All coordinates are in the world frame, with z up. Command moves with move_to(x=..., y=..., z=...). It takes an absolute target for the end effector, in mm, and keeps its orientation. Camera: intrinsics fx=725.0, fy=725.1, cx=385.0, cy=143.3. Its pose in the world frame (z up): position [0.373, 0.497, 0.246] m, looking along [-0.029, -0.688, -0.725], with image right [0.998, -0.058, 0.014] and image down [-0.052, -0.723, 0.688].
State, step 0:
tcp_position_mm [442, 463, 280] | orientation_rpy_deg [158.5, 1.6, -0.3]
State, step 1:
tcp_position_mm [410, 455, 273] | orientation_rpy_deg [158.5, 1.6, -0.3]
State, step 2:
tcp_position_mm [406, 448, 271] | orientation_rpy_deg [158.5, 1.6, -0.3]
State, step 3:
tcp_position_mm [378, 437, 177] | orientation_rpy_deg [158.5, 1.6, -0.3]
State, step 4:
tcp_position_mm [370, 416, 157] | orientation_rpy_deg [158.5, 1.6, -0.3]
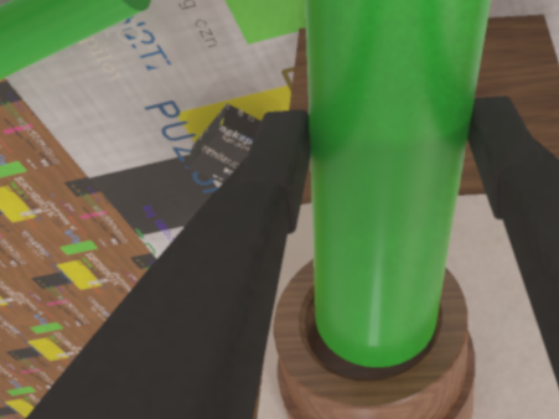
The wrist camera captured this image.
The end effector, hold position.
move_to(x=370, y=416, z=157)
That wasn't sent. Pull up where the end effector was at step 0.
[442, 463, 280]
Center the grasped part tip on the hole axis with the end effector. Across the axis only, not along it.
move_to(x=369, y=416, z=155)
